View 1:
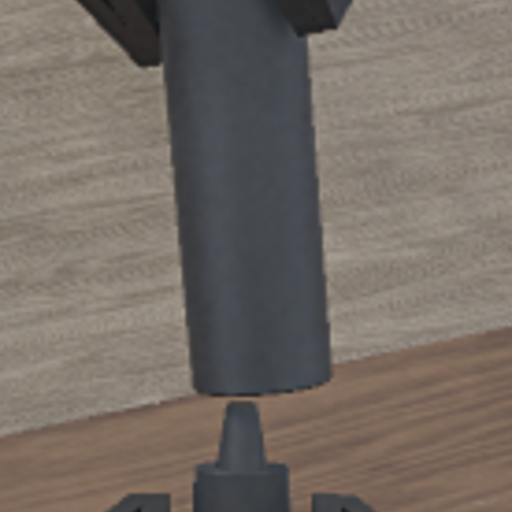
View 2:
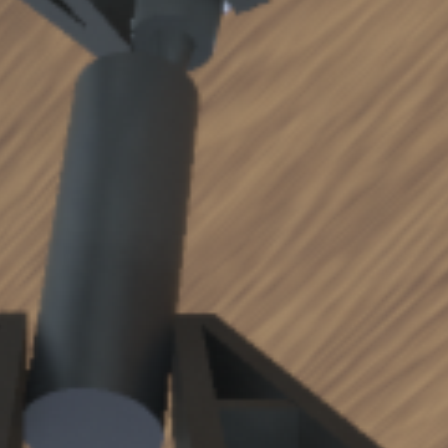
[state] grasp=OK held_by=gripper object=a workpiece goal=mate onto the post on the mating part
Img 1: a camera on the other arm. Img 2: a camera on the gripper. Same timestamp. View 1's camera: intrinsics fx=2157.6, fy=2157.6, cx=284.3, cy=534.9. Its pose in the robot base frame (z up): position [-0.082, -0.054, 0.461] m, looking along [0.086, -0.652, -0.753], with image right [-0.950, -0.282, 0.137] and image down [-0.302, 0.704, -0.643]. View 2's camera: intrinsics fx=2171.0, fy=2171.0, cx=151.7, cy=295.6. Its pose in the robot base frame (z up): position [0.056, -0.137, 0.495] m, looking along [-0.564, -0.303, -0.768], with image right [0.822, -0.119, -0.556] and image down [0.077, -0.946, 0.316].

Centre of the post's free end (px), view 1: (241, 403)
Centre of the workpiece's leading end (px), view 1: (262, 384)
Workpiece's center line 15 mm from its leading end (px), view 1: (247, 204)
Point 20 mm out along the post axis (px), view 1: (242, 162)
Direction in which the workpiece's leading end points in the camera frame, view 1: [0.08, 0.97, 0.23]
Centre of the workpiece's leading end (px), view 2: (136, 95)
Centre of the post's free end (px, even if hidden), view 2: (164, 86)
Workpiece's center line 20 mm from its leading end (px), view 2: (115, 254)
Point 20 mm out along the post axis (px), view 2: (132, 253)
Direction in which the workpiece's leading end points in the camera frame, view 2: [0.09, -0.76, 0.64]
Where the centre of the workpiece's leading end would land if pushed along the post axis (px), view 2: (139, 81)
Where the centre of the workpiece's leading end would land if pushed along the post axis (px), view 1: (262, 405)

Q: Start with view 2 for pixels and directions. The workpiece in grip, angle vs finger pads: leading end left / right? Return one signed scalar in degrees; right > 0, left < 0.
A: 6

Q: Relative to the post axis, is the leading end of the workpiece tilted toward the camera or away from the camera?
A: Away

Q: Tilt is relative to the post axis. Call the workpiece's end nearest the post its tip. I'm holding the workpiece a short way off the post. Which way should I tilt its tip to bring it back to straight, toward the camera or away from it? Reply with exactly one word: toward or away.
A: toward

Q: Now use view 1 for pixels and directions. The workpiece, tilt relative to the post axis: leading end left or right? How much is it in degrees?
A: Right, 5°

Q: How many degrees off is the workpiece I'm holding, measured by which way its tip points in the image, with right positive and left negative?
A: 5°

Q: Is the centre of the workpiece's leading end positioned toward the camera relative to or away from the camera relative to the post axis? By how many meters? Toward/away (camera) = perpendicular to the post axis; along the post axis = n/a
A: Toward, 0.0016 m

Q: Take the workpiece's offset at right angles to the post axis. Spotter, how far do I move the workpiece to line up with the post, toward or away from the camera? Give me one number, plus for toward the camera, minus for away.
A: -1.6 mm
